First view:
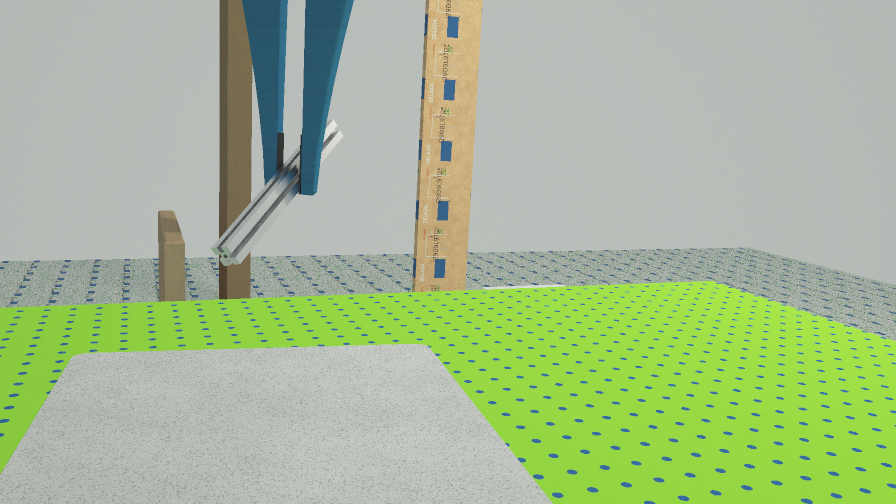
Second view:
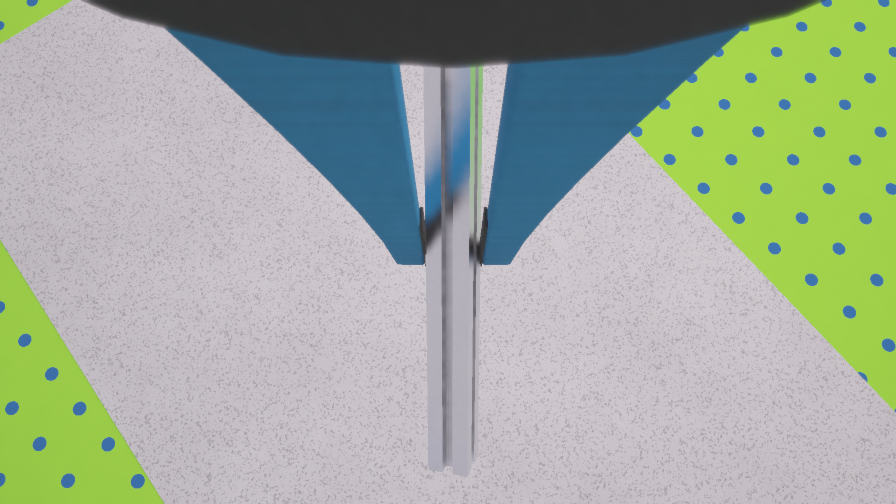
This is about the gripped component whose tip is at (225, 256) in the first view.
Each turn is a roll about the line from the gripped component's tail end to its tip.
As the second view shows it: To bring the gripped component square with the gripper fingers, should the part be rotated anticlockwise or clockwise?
Anticlockwise

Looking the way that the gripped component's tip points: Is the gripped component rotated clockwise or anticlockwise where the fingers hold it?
Clockwise

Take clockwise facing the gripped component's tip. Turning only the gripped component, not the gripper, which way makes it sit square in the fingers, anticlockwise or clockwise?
Clockwise
